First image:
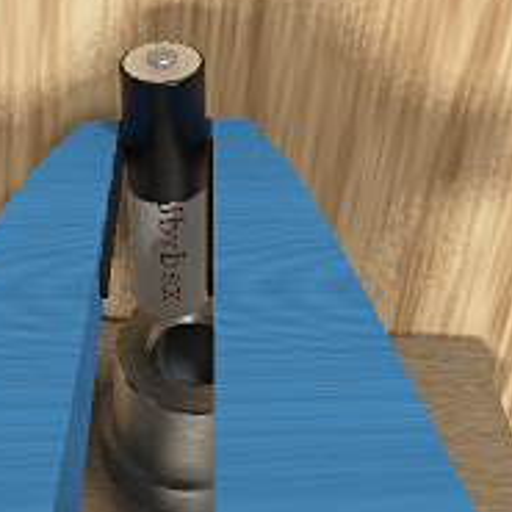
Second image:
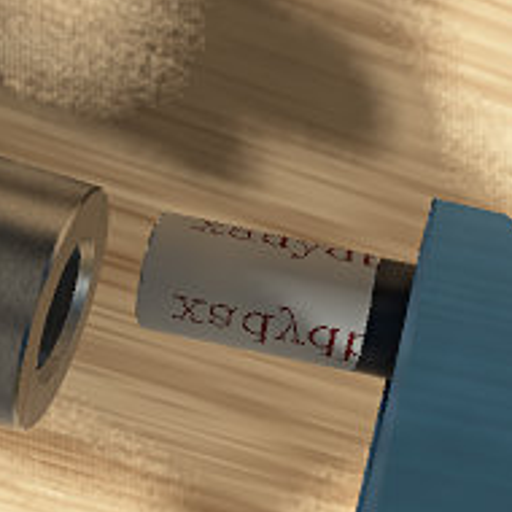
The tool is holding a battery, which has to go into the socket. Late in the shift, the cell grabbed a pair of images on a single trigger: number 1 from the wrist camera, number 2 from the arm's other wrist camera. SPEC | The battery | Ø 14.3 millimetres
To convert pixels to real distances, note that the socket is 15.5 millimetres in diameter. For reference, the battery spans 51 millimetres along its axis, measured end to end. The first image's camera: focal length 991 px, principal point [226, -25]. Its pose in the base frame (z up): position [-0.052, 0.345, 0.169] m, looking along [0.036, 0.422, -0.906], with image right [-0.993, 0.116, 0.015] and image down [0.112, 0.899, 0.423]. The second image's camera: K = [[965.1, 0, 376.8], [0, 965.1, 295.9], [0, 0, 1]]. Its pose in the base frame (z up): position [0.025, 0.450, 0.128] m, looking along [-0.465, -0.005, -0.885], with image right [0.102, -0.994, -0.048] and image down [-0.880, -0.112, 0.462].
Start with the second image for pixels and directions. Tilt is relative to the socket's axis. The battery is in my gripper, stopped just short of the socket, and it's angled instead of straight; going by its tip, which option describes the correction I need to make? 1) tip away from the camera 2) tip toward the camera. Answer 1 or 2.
2
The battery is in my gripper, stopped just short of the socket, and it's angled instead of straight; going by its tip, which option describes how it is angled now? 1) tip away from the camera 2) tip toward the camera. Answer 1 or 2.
1
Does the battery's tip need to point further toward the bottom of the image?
No
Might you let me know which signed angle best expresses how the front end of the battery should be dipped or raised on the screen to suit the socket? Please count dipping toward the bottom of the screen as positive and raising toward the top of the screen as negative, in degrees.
-4.5°
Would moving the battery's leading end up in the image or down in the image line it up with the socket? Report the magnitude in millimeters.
7.2 mm down
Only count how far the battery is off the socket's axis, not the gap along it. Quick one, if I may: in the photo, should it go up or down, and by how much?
Down, 7.2 mm
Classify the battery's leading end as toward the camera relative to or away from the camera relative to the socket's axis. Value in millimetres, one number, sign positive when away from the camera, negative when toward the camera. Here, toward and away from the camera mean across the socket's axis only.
2.8
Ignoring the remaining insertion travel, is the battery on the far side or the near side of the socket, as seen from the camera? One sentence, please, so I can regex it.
It is on the far side.
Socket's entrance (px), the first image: [194, 348]
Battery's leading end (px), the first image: [172, 292]
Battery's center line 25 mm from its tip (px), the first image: [167, 183]
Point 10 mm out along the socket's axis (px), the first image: [198, 306]
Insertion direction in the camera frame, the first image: [-0.08, 0.90, 0.42]
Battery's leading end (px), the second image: [151, 269]
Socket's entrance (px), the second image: [66, 309]
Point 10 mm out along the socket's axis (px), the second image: [152, 333]
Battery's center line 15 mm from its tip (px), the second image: [275, 295]
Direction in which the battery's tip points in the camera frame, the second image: [-0.98, -0.21, -0.05]
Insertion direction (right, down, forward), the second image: [-0.95, -0.29, -0.10]
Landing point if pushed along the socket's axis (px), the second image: [90, 251]
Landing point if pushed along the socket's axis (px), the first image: [169, 322]
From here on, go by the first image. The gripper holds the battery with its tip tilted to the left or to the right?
The tip is tilted to the right.
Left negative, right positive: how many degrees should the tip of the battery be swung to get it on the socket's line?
-5.4°
